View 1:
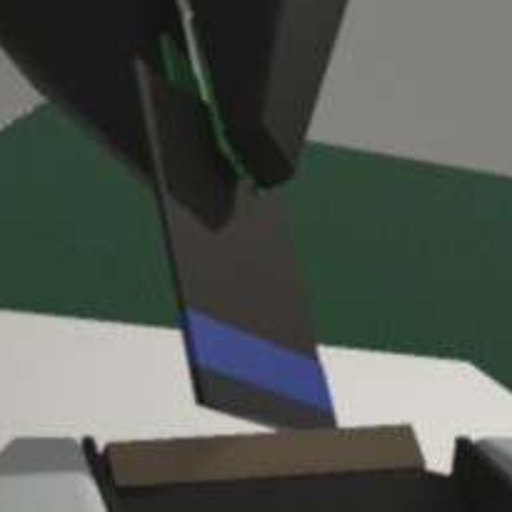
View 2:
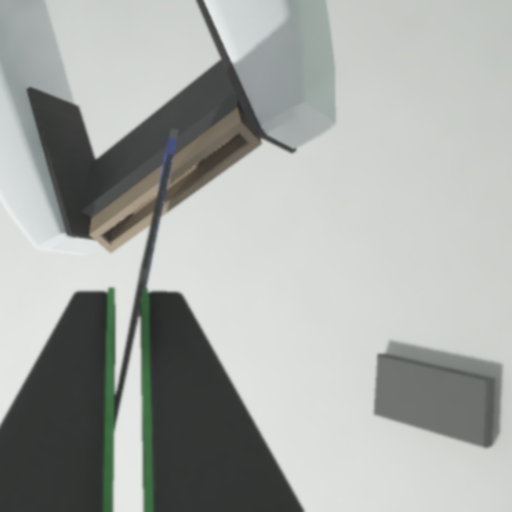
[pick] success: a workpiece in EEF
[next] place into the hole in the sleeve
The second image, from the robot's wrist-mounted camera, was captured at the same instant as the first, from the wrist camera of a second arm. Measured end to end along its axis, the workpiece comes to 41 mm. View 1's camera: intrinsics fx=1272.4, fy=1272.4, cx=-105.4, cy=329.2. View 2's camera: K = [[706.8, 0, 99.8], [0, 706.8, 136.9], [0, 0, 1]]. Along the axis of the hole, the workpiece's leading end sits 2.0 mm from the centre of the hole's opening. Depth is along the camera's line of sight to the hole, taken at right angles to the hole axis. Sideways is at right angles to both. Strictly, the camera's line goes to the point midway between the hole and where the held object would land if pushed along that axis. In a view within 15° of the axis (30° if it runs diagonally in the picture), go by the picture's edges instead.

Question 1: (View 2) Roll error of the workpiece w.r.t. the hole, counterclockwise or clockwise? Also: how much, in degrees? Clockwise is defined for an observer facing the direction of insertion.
39° counterclockwise

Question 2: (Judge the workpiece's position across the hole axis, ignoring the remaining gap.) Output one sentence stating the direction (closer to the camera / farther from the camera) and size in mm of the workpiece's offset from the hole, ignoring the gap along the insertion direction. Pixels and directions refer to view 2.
The workpiece is 2 mm farther from the camera.

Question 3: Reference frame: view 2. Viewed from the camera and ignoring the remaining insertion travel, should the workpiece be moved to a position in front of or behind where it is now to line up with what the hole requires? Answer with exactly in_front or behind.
in_front

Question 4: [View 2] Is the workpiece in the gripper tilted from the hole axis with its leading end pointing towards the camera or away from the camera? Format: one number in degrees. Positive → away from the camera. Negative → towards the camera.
+7

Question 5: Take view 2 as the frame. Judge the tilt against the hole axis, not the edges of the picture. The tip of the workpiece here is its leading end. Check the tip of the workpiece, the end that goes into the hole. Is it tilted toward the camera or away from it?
Away from it

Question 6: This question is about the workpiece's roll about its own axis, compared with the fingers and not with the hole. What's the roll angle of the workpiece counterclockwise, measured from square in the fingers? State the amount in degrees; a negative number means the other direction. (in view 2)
-9

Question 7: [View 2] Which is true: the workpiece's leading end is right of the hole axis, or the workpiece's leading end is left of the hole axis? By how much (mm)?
2 mm left

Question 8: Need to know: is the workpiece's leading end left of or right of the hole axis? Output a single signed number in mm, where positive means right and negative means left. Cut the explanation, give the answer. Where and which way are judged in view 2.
-2
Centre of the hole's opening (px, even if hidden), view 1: (253, 444)
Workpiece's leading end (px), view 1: (274, 426)
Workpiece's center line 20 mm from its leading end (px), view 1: (237, 258)
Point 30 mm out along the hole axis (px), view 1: (186, 217)
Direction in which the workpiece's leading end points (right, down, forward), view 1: [0.10, 0.92, -0.39]
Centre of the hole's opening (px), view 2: (171, 191)
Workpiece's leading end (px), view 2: (159, 209)
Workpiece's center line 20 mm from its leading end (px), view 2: (144, 275)
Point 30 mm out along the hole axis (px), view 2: (176, 318)
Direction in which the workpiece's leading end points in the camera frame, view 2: [0.18, -0.37, 0.91]
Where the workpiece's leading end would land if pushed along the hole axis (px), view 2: (158, 202)
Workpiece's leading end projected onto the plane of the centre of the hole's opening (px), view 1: (279, 443)

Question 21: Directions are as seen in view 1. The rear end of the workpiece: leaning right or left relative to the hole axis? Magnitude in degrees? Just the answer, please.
4° right

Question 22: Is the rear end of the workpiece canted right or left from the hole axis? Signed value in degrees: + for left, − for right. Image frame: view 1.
-4
